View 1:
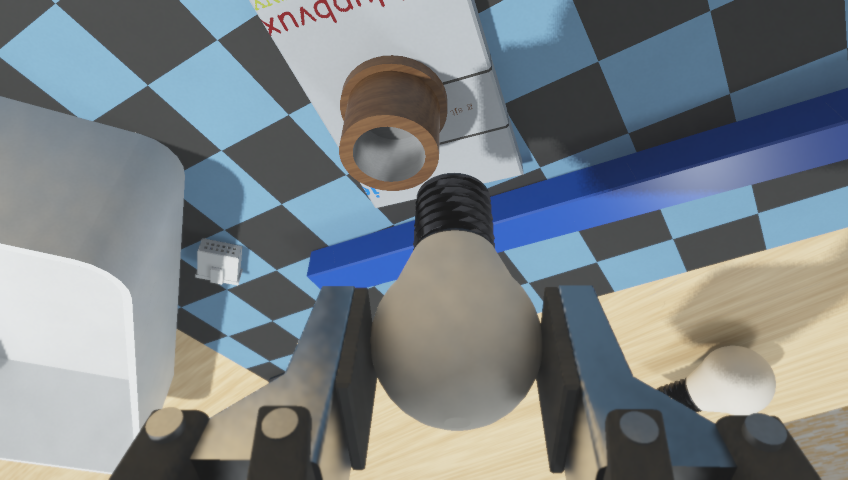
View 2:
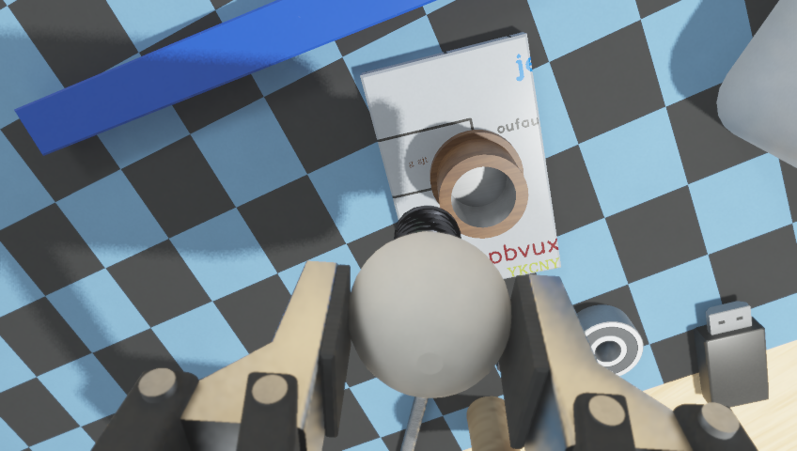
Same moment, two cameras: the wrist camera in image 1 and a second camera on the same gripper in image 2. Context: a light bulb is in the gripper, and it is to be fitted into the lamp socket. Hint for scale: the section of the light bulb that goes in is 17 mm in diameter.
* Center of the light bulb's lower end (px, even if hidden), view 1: (453, 198)
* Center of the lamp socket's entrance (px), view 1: (389, 155)
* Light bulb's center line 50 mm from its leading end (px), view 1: (457, 414)
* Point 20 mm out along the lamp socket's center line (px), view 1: (382, 214)
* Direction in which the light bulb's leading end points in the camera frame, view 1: [0.02, -0.76, 0.65]
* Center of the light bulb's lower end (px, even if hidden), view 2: (427, 234)
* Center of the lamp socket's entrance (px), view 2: (483, 197)
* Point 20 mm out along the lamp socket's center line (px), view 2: (493, 225)
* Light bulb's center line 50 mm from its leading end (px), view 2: (429, 358)
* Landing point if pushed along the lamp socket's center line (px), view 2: (425, 207)
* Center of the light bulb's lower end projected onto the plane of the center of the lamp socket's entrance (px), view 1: (452, 142)
